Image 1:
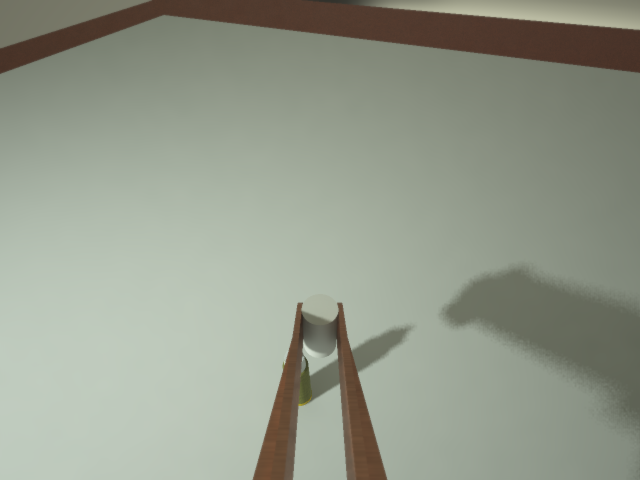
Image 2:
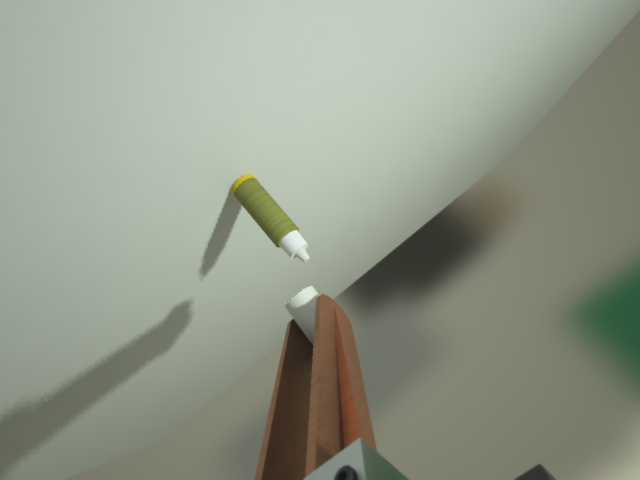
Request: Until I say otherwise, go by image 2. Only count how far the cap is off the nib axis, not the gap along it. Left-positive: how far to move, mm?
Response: -14.5 mm

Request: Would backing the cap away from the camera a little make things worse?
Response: Yes

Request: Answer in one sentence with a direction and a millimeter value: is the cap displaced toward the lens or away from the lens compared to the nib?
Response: It is displaced 3.5 mm away from the lens.
